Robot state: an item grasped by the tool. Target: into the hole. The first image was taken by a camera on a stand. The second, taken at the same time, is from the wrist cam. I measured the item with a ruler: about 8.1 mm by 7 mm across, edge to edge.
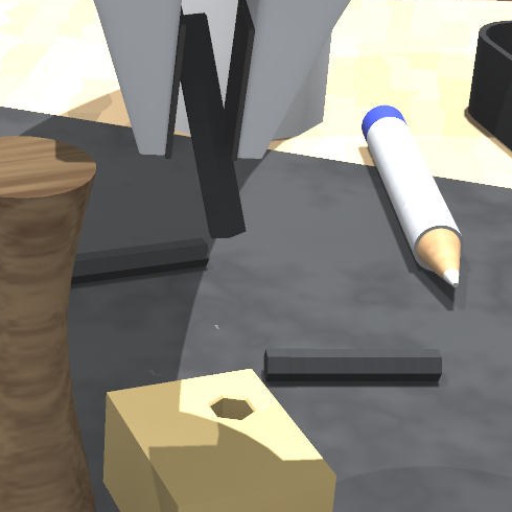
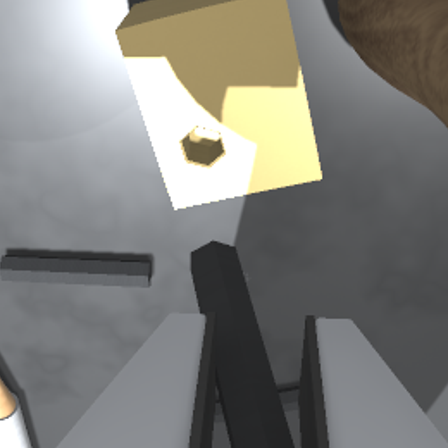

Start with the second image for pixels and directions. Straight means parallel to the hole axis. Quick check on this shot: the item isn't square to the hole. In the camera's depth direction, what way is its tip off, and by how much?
Toward the camera, 9°
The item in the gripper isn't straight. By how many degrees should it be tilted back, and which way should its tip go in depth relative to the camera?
9°, tip away from the camera
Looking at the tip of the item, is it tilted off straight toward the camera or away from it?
Toward
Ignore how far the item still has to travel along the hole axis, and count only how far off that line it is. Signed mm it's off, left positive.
-3.8 mm
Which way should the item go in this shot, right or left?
It should go left.
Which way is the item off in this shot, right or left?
It's off to the right.
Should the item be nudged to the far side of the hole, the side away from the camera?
Yes
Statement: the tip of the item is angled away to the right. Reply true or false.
false
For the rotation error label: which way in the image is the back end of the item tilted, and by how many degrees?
Right, 13°
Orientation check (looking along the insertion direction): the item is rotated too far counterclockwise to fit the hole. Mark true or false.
False
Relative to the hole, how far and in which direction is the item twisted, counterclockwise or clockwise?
It's twisted 15° clockwise.
